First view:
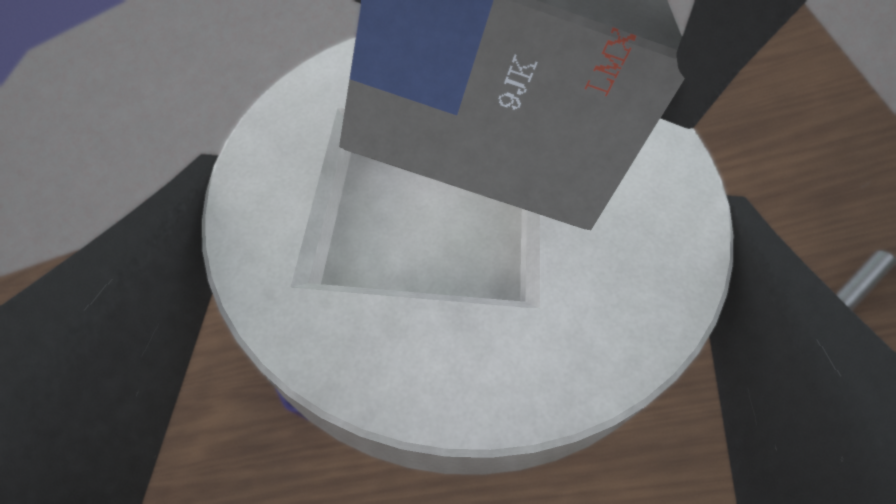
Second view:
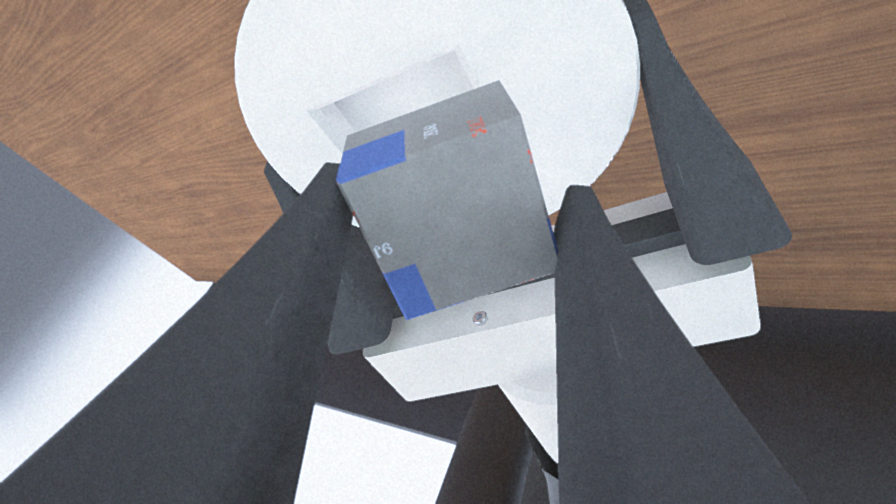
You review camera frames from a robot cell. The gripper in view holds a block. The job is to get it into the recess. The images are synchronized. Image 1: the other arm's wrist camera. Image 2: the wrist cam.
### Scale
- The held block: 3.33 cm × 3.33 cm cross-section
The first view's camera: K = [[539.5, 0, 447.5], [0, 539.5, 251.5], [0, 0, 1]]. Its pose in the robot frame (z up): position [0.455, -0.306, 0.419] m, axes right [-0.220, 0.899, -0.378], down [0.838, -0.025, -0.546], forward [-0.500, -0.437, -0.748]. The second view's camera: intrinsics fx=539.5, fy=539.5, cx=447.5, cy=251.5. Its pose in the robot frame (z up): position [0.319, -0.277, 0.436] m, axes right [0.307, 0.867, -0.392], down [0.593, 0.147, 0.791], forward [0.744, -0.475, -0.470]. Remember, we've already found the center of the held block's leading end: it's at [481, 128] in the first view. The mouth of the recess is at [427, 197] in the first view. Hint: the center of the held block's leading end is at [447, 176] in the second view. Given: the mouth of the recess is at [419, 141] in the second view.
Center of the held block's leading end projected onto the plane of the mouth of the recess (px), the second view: [448, 127]
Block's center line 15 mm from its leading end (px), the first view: [516, 31]
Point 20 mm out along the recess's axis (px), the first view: [425, 113]

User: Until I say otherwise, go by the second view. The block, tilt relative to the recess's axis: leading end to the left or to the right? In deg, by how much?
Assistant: Left, 3.9°

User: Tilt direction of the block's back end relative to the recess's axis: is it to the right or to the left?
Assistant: Right

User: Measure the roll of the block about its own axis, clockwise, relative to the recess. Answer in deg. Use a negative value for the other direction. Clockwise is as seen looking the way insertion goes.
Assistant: 7.5

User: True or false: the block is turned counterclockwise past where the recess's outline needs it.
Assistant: False
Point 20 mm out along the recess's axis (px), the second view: [416, 200]

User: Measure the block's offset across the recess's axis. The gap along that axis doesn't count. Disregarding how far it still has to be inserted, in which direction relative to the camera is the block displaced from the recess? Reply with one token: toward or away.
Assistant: toward

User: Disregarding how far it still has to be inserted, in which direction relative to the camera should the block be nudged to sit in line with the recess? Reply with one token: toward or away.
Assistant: away

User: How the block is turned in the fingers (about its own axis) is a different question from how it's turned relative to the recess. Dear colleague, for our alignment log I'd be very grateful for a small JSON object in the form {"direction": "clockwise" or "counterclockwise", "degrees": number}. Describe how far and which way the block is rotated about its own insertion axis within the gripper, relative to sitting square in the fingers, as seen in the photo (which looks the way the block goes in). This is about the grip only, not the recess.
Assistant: {"direction": "counterclockwise", "degrees": 23.2}

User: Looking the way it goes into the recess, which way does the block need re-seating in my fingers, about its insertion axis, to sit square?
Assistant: Clockwise

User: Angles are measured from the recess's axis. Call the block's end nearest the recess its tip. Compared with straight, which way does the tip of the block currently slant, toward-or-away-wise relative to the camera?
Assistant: Away from the camera

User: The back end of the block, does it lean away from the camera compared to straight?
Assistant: No
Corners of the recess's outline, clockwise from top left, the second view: [318, 113], [454, 55], [512, 167], [393, 207]
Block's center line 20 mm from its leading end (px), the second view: [456, 219]
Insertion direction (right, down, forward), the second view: [0.01, -0.78, 0.62]
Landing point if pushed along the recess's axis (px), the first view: [474, 196]
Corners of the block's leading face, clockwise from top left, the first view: [404, 52], [581, 112], [584, 229], [345, 150]
